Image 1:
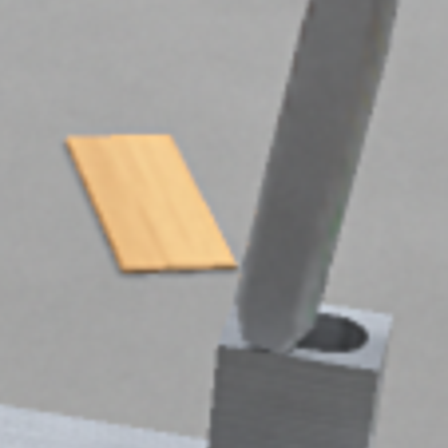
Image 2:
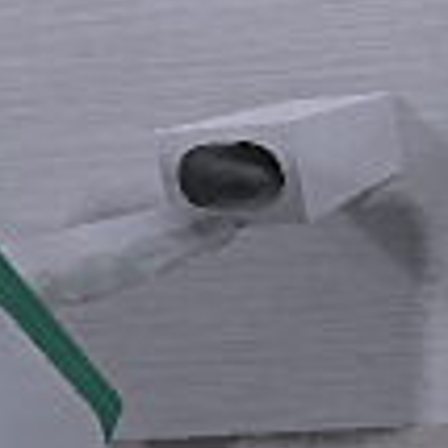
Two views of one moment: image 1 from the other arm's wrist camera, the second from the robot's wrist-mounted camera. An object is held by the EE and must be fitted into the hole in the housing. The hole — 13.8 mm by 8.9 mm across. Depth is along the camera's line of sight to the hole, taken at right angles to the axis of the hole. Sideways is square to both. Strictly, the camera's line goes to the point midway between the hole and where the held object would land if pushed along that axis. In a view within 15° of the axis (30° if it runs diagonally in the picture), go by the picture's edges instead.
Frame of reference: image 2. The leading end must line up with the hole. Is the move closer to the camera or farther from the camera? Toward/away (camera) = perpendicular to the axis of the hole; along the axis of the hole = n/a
Closer

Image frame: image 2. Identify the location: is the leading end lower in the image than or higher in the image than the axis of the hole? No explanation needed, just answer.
Lower

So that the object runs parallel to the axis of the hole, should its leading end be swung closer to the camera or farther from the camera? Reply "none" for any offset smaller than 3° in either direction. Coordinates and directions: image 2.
Closer

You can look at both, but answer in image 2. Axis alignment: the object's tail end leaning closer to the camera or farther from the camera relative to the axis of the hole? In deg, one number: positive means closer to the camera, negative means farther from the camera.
8

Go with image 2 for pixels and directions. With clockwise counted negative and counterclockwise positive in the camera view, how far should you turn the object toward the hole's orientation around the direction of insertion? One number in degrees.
+16°

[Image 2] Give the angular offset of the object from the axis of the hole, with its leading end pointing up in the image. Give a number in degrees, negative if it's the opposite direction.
-2
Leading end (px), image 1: (266, 343)
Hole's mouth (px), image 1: (306, 329)
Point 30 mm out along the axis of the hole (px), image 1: (337, 77)
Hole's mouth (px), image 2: (230, 178)
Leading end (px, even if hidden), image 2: (208, 221)
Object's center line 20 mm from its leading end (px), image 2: (139, 244)
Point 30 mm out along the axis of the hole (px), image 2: (88, 230)
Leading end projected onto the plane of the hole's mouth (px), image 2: (210, 220)
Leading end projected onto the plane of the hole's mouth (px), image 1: (265, 347)

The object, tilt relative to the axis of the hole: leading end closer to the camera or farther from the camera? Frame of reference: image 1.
Closer

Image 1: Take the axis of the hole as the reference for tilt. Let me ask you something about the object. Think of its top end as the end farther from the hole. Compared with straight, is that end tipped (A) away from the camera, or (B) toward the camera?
A

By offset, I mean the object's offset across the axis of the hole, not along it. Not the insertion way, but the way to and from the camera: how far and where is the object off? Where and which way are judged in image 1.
4.9 mm too close to the camera

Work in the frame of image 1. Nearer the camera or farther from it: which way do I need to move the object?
Farther from it.
